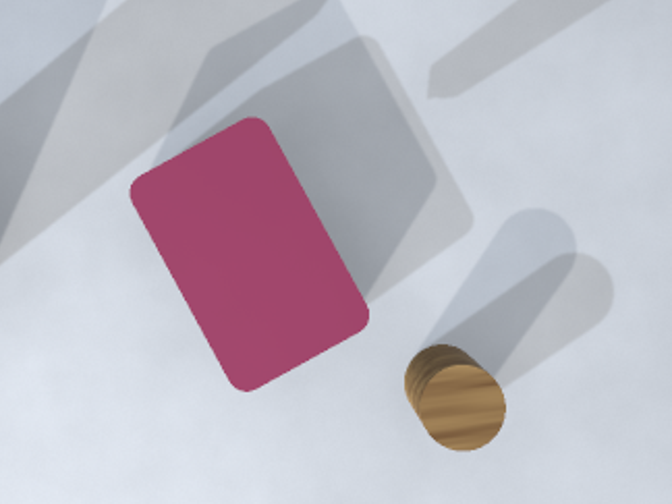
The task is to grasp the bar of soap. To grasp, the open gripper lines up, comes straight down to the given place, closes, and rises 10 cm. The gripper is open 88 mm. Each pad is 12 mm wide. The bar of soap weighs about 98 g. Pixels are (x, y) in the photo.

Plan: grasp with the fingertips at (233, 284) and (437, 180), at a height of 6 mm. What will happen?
A finger hits the bar of soap on the way in.
